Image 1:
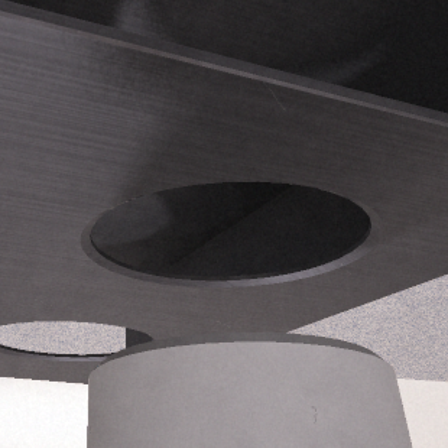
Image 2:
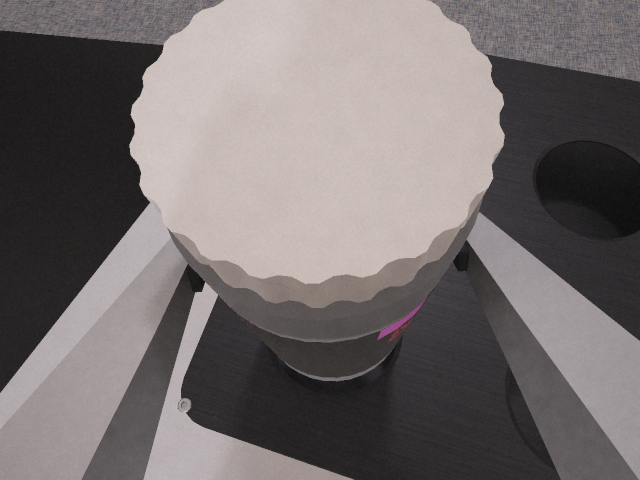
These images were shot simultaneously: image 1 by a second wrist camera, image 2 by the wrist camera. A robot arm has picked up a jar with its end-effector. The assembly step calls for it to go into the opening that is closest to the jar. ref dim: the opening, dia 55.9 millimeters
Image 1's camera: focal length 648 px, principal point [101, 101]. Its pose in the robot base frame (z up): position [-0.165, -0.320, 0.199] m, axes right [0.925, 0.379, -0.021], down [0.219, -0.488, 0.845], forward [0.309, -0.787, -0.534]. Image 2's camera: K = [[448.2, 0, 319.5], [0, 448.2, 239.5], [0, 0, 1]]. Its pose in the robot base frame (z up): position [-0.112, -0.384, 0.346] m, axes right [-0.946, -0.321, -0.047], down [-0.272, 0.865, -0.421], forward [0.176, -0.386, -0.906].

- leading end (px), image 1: [235, 370]
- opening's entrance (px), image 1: [226, 244]
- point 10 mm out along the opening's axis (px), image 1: [230, 293]
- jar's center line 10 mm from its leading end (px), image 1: [241, 430]
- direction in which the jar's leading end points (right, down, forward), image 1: [0.02, -0.82, 0.57]
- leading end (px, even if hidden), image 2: [332, 308]
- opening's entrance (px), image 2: [333, 326]
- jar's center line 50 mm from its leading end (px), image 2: [328, 267]
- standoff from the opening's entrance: 23.8 mm
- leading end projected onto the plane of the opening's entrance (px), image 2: [333, 323]
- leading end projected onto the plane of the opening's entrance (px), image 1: [225, 247]
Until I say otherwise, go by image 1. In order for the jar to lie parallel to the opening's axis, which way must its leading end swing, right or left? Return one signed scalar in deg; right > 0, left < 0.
1
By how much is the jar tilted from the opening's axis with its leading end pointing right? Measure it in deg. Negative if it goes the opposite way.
-1
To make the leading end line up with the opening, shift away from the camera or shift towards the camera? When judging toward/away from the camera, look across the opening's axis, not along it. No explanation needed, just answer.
towards
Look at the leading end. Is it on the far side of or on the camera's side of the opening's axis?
far side
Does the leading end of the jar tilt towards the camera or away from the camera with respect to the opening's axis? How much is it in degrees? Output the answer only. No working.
away, 3°
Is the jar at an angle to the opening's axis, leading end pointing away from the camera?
yes
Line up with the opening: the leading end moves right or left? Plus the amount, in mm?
right, 0.3 mm
